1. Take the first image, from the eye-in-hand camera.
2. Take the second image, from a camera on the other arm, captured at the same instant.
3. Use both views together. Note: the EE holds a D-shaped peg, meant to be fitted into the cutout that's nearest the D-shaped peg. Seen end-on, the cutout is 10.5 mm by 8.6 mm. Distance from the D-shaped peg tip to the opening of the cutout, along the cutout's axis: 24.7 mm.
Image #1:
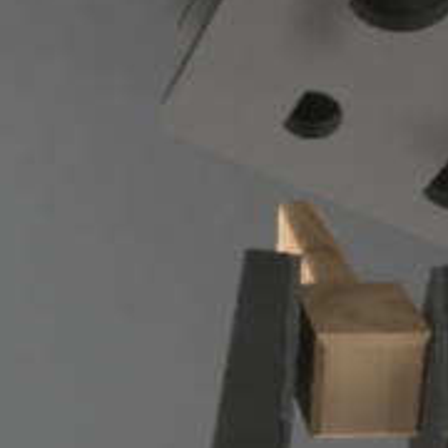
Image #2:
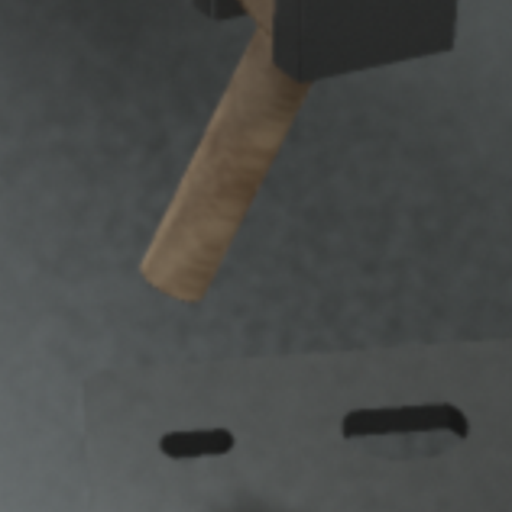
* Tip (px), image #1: (295, 228)
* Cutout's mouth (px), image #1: (311, 115)
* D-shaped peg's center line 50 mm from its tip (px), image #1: (366, 379)
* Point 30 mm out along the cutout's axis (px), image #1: (301, 245)
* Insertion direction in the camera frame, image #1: [0.13, -0.71, 0.69]
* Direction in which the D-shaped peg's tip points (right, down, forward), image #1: [-0.06, -0.34, 0.94]
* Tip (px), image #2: (171, 282)
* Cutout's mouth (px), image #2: (196, 442)
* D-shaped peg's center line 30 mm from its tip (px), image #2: (272, 81)
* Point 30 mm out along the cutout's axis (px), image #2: (186, 244)
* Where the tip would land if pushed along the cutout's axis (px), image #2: (181, 443)
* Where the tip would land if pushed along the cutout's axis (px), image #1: (304, 124)
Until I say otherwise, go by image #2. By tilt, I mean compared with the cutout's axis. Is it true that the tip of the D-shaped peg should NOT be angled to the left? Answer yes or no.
yes
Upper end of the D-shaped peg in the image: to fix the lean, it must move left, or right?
left
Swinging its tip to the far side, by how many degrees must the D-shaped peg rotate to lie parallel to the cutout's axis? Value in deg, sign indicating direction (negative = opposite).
1
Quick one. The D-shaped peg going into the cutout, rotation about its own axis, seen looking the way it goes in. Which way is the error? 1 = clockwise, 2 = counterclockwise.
2
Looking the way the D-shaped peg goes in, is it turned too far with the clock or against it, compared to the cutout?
Against it
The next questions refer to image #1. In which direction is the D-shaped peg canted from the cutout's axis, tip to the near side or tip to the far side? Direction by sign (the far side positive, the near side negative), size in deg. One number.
26
